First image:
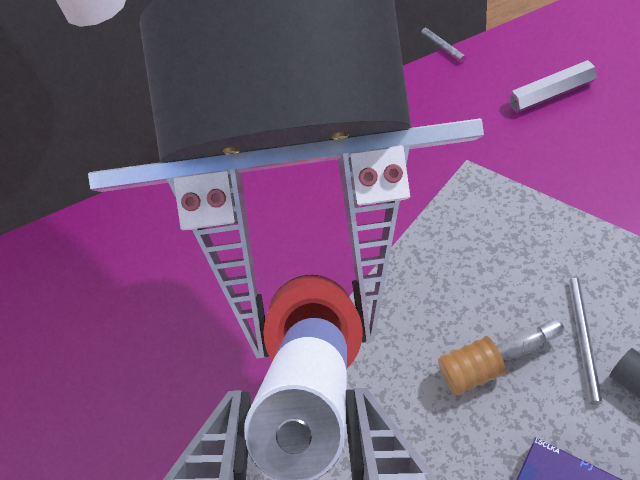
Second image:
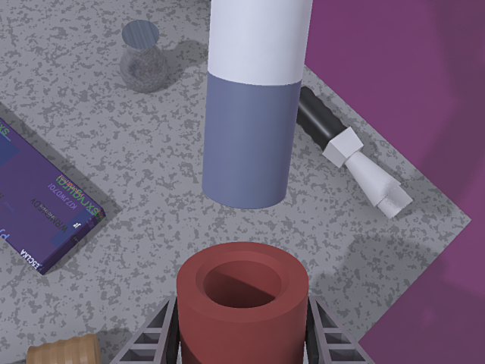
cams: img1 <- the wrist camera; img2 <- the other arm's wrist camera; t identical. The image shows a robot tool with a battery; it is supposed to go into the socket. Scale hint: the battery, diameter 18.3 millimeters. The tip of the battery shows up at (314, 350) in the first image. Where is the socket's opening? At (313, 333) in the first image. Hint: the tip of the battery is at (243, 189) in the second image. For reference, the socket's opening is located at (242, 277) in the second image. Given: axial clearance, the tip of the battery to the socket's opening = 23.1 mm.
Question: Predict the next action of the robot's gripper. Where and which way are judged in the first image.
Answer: Swing the battery's back end 5° right, pivoting on its leading end. Then slide it straight in.

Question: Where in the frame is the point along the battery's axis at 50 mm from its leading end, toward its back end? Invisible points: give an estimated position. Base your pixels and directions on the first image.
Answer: (300, 407)

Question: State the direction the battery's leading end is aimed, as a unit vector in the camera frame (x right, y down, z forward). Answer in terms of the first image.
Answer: [0.05, -0.06, 1.00]

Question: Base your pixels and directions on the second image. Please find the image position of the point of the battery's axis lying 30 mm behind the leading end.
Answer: (257, 48)

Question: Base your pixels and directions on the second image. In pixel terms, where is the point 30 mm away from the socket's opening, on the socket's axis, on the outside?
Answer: (242, 160)

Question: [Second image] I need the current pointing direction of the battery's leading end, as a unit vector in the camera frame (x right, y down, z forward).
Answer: [-0.08, 0.90, 0.44]

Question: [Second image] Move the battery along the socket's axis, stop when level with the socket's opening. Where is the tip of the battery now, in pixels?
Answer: (243, 277)

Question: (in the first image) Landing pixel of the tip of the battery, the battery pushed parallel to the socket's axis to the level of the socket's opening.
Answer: (312, 333)

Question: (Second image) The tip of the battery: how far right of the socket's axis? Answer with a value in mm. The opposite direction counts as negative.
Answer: 0
